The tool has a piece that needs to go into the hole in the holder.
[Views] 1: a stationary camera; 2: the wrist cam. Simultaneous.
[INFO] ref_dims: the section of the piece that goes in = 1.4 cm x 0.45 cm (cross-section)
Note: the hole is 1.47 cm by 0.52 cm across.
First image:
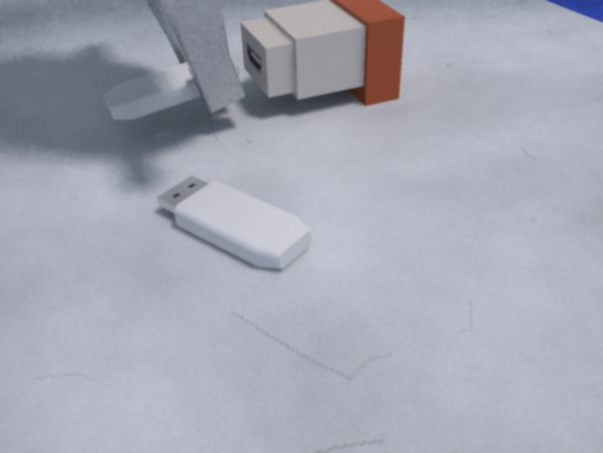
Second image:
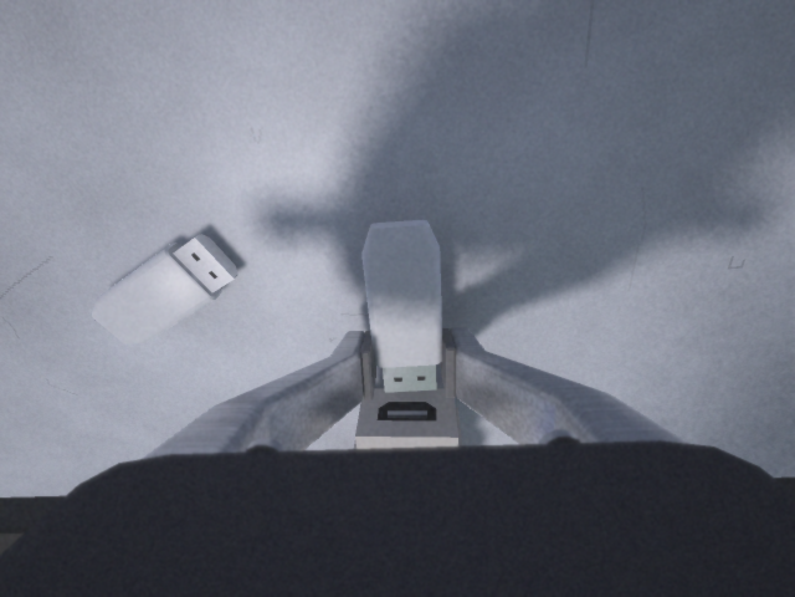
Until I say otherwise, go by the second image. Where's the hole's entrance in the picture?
(407, 411)
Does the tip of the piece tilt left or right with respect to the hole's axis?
Right
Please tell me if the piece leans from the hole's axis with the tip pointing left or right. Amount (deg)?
Right, 2 deg
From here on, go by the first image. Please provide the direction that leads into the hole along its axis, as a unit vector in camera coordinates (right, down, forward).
[0.93, -0.25, 0.28]
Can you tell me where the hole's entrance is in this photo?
(254, 58)
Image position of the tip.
(232, 66)
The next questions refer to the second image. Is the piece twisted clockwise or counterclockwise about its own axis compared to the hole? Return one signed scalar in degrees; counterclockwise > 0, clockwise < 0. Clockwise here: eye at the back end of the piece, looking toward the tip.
3
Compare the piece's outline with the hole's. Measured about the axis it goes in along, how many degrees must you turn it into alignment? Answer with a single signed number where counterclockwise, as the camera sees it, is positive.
-3 degrees
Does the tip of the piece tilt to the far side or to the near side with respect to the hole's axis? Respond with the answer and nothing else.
Near side
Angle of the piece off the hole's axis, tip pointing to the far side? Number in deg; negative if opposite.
-7
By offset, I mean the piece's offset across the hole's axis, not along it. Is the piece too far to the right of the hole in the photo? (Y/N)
Y
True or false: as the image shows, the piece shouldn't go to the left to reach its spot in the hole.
False
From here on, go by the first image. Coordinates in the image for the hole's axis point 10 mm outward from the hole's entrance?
(227, 64)
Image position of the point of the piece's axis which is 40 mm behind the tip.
(124, 102)
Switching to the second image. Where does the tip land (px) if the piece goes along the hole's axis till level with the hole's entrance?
(411, 406)
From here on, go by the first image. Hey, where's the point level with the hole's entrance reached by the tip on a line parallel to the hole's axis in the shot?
(253, 62)
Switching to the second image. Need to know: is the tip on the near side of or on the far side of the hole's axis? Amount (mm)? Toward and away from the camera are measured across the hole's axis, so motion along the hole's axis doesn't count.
Far side, 1.6 mm
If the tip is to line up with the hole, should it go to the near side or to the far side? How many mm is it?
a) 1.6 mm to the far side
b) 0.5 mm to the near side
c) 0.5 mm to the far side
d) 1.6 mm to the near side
d
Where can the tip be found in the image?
(410, 386)
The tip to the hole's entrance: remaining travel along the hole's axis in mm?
7.8 mm
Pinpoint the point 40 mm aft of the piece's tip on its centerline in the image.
(400, 246)
